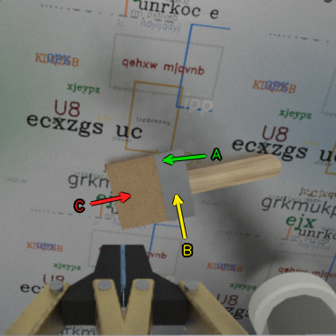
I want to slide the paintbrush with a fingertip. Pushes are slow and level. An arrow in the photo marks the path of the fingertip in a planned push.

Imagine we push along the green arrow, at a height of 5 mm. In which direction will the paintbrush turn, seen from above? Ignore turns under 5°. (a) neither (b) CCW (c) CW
b
